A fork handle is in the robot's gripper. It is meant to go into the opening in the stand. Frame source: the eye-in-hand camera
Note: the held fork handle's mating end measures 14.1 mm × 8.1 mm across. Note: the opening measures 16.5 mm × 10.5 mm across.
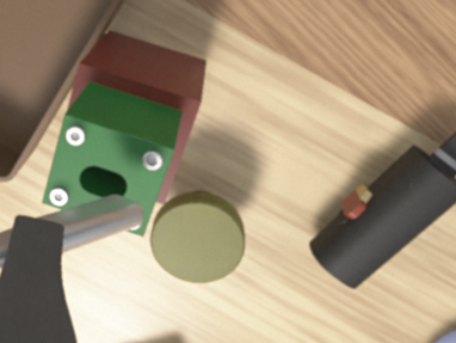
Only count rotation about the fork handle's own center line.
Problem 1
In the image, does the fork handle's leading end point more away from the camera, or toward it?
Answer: Away
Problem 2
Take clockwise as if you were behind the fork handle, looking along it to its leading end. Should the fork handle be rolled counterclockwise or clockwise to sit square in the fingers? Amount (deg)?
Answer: 10 degrees clockwise
